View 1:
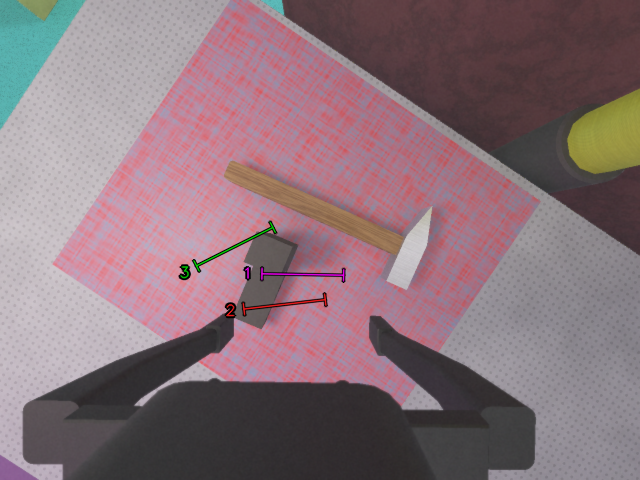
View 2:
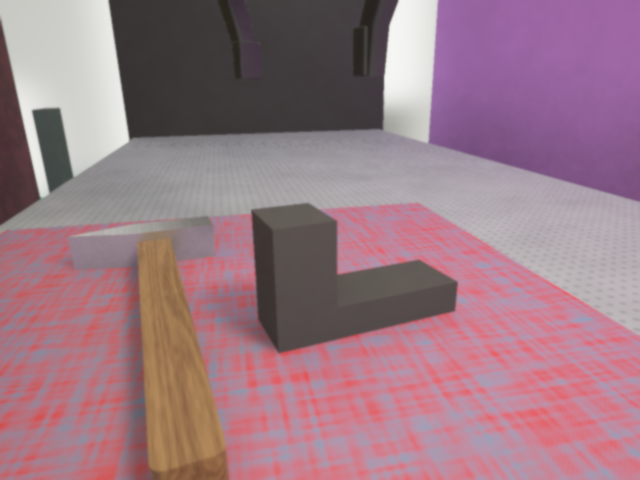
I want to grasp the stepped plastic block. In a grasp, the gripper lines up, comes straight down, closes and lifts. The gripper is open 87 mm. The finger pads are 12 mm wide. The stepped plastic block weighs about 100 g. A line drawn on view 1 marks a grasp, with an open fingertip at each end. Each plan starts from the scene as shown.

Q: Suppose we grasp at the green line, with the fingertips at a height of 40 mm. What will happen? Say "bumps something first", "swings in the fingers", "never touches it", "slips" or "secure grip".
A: slips

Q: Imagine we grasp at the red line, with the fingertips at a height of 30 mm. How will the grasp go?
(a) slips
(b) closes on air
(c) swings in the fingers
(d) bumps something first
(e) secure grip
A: b
